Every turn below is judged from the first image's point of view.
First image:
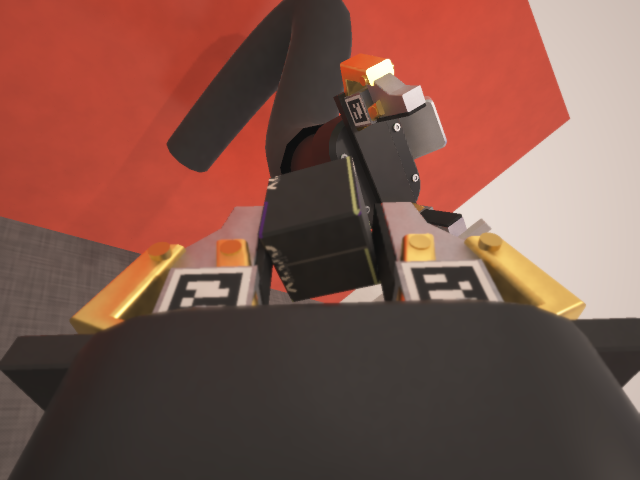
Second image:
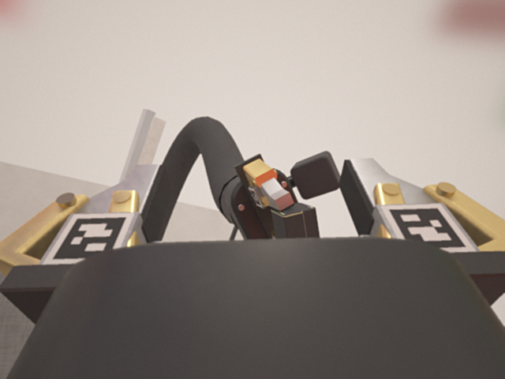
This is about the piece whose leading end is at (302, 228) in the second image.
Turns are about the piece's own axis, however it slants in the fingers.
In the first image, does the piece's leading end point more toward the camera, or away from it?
Away
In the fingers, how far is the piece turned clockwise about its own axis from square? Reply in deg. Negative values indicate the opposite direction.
-16
